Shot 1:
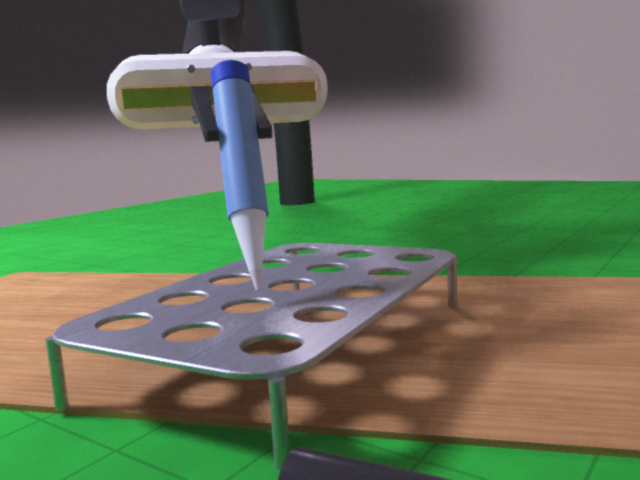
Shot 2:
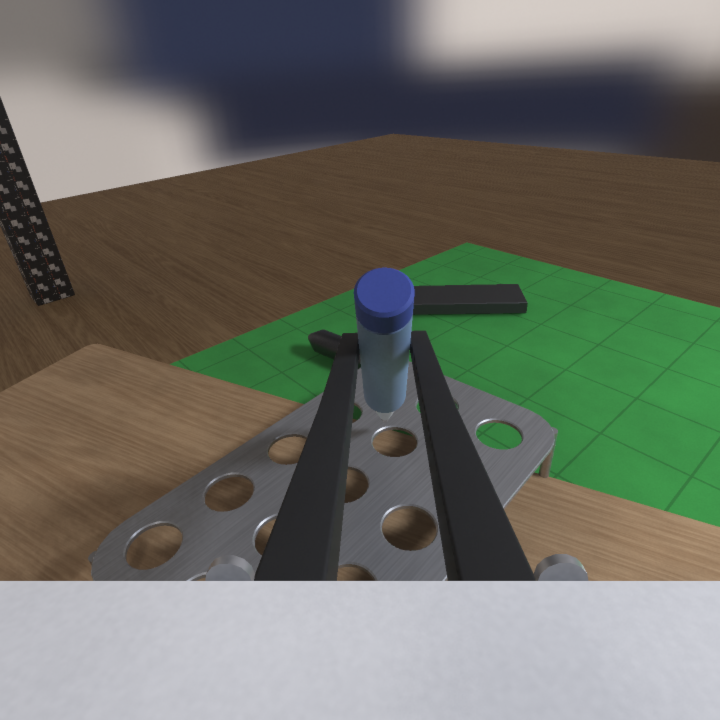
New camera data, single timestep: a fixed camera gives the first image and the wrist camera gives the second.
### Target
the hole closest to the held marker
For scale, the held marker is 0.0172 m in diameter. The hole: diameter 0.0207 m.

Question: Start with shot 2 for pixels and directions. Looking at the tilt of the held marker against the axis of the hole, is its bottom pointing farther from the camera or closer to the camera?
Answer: farther
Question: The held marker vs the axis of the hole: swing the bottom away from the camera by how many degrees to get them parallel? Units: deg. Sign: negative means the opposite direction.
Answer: -30
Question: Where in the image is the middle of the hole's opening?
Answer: (394, 440)
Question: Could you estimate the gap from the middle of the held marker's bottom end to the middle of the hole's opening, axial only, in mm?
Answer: 7.3 mm
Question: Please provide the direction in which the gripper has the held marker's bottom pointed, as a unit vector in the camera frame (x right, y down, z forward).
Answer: [0.06, 0.48, 0.88]
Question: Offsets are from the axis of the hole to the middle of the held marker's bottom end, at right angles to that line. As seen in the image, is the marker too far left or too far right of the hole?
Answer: Too far left
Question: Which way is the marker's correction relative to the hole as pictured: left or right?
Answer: Right
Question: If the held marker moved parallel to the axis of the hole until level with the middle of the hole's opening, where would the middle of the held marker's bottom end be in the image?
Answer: (385, 433)
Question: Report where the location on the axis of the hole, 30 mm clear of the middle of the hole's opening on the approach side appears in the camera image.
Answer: (393, 387)
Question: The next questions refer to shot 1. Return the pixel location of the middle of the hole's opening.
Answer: (247, 305)
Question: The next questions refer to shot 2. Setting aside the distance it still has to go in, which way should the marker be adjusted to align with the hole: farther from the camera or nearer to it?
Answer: Nearer
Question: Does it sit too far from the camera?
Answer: Yes.
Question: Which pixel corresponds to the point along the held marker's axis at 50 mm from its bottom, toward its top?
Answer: (384, 374)
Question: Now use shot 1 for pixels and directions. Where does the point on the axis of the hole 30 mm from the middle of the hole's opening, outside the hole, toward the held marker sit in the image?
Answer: (242, 232)
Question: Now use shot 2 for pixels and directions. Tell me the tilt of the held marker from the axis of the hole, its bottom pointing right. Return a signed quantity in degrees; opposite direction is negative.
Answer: -1
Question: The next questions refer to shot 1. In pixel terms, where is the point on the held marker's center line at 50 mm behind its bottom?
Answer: (243, 177)
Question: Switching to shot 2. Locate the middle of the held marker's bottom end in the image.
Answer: (385, 421)
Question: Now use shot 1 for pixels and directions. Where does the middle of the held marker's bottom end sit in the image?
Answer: (258, 290)
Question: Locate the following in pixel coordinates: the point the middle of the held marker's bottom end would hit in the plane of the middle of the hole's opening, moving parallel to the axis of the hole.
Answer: (259, 307)
